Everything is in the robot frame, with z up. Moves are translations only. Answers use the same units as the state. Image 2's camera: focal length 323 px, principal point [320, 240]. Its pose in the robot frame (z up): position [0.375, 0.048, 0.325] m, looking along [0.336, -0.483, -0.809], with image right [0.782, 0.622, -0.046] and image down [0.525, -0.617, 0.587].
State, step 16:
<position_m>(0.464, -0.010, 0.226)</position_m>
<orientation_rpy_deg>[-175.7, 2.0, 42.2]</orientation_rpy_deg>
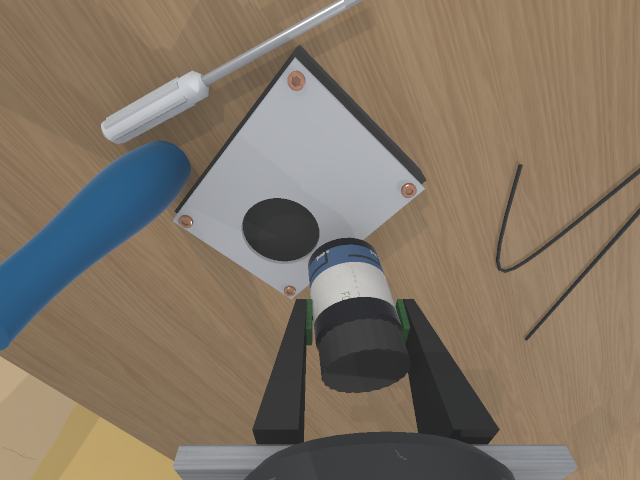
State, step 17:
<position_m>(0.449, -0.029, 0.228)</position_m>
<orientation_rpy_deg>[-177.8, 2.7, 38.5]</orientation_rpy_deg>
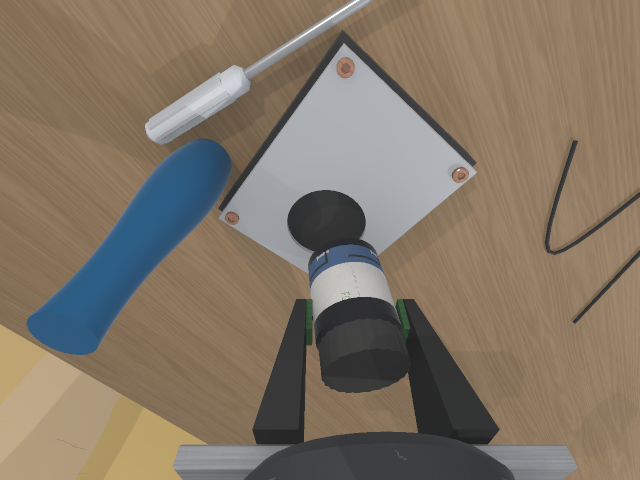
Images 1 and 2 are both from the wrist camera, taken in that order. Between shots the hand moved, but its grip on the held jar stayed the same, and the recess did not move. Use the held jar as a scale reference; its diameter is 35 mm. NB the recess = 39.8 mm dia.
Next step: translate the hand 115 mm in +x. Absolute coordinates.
(0.564, -0.029, 0.228)
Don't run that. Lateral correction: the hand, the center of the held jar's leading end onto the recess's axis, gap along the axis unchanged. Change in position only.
(-0.015, 0.006, 0.000)
